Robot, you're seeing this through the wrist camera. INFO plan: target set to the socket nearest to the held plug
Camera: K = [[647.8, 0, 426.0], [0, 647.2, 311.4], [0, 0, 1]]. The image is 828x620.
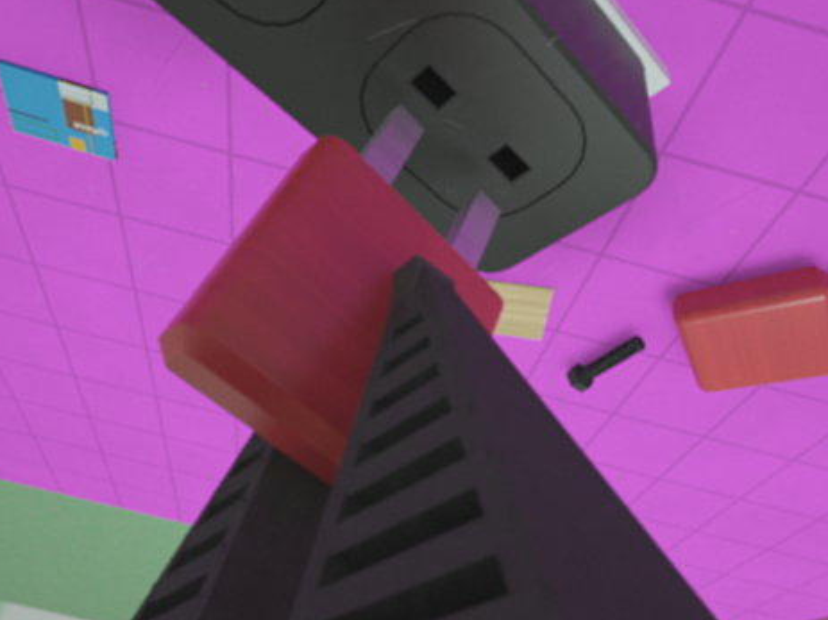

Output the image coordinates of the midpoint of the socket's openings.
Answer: [472, 128]
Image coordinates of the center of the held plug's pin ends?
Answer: [446, 163]
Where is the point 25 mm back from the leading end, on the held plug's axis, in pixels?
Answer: [397, 252]
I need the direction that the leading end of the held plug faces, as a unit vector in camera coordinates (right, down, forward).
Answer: [0.35, -0.73, 0.58]
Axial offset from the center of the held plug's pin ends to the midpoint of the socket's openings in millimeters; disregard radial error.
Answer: 8.7 mm
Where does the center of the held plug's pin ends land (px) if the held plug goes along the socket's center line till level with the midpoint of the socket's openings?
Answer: [452, 137]
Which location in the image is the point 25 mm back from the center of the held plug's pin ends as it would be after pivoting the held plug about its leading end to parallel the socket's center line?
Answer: [426, 251]
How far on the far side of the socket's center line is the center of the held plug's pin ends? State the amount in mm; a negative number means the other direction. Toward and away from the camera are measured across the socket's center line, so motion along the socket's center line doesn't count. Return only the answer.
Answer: 3.1
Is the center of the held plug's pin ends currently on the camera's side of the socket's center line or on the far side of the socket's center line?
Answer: far side
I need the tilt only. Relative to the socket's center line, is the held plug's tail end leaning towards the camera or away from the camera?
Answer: away
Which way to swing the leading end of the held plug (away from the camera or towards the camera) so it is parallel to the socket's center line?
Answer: away
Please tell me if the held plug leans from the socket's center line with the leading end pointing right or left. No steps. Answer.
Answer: right
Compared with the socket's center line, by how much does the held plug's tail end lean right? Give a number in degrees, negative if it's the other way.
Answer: -11.0
